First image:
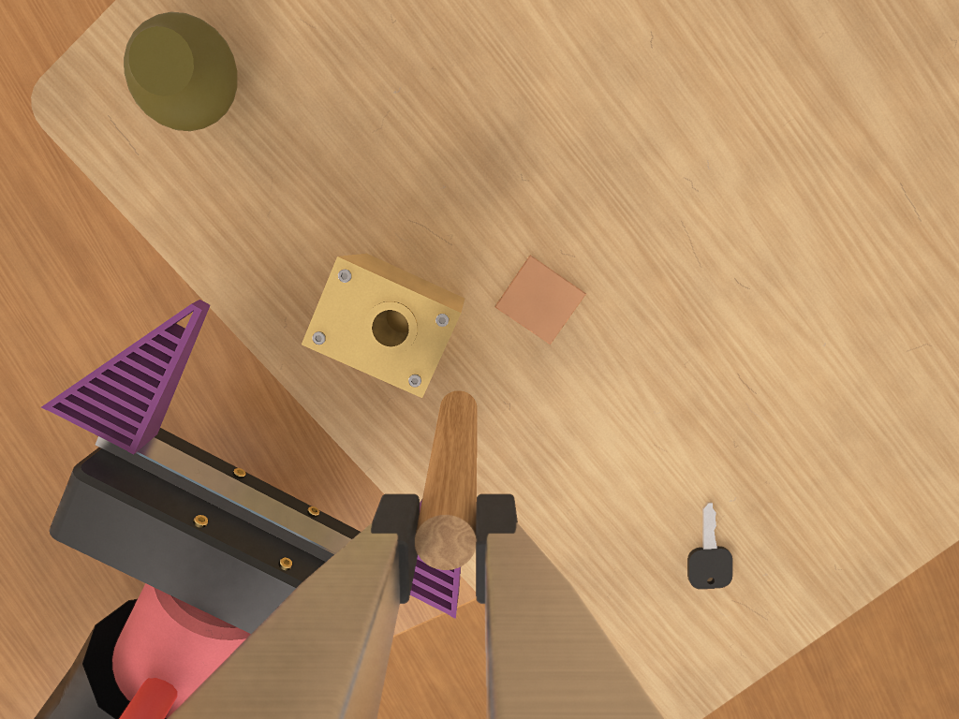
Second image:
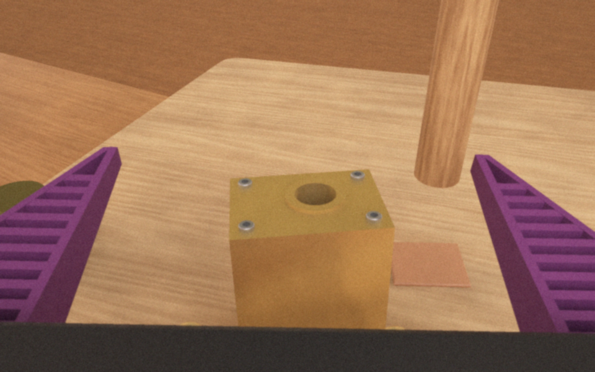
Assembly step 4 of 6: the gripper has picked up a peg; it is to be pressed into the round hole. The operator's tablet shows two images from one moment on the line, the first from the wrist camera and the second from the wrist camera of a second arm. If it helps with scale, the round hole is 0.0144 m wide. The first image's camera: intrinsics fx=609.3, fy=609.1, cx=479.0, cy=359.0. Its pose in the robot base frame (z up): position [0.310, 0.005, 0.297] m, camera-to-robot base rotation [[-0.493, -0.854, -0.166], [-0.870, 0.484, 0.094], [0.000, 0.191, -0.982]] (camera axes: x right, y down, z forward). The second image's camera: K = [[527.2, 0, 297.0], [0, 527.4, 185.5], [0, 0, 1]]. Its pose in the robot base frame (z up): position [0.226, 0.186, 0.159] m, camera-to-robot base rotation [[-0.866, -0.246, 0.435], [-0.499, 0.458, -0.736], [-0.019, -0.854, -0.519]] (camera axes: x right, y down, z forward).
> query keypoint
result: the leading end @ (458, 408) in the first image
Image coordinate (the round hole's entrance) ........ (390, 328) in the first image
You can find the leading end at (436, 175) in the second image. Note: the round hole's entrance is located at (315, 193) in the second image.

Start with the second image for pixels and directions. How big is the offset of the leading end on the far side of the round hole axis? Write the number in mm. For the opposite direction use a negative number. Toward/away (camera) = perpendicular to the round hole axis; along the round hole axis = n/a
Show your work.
Leading end at (436, 175), round hole at (315, 193)
Gap along the axis ≈ 13.0 mm
Pushed straight in, it lands at (431, 210)
Its miss has a component of 8.3 px closer to the camera
Scale that way ≈ 1.63 px/mm
Offset = 8.3 / 1.63 = 5.1 mm
Final answer: -5.1
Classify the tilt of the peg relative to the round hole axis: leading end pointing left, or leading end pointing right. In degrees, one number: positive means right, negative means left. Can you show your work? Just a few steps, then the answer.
Leading end at (436, 175)
50 mm back along its center line: (467, 12)
If it were straight, that would be at (459, 9)
The difference has a component of 7.3 px right
At about 3.98 px/mm, that's 7.3 / 3.98 = 1.8 mm
Its tail end leans asin(1.8 / 50) = 2° that way, so its leading end points left
Final answer: -2
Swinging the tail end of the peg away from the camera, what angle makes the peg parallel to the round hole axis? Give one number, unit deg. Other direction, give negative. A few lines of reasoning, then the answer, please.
If it were straight, the peg would be seen about 61° from end-on
It's seen about 59° from end-on
Its tail end leans 61 - 59 = 2° closer to the camera, so its leading end points farther from the camera
Final answer: 2
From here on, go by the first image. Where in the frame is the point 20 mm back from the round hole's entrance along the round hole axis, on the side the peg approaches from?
(382, 336)
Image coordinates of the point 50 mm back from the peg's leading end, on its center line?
(453, 463)
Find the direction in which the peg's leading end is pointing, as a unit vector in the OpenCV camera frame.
[0.00, -0.25, 0.97]
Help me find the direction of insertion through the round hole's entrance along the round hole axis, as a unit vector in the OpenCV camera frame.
[0.00, -0.19, 0.98]
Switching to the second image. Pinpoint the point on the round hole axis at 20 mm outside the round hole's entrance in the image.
(315, 141)
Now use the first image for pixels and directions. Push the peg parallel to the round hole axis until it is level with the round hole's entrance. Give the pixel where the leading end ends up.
(459, 399)
